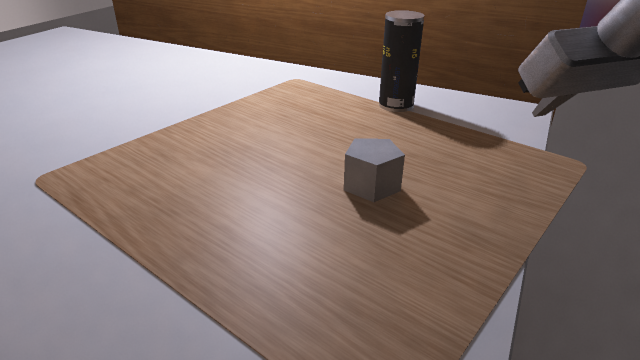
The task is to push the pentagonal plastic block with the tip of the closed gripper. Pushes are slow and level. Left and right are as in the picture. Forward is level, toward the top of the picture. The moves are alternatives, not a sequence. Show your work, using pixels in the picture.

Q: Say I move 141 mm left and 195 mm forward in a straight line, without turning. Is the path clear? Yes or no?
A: Path of the gripper's tip: (537, 114) to (385, 58)
Height above the table: 76 mm to 76 mm
After 218 mm, a finger hits the can at (400, 60).
Answer: No

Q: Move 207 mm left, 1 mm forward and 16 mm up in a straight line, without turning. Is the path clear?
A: Path of the gripper's tip: (537, 114) to (345, 98)
Height above the table: 76 mm to 92 mm
Nothing is in the way.
Answer: Yes

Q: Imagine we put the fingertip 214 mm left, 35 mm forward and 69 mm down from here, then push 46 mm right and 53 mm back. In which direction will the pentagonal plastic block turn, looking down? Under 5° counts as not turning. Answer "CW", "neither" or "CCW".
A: Center of mass: (372, 168)
Path: (336, 154) to (379, 176)
Looking along the push, its line passes 12 mm left of the center of mass.
Pushing on the left turns it clockwise.
Answer: CW

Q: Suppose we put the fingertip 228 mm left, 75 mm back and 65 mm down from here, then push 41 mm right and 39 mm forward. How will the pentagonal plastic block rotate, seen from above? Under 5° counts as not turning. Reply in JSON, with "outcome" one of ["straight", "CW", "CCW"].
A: Center of mass: (372, 168)
Path: (326, 202) to (363, 182)
The line of the push goes through the center of mass.
That leaves almost no lever to turn it.
Answer: {"outcome": "straight"}

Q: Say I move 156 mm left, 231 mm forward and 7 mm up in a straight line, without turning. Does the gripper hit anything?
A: Path of the gripper's tip: (537, 114) to (372, 46)
Height above the table: 76 mm to 82 mm
After 214 mm, a finger hits the can at (406, 56).
Answer: Yes

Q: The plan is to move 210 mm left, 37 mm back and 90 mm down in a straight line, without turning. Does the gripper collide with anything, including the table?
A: Path of the gripper's tip: (537, 114) to (340, 202)
Height above the table: 76 mm to -15 mm
After 154 mm, a finger hits the pentagonal plastic block at (403, 161).
Answer: Yes.
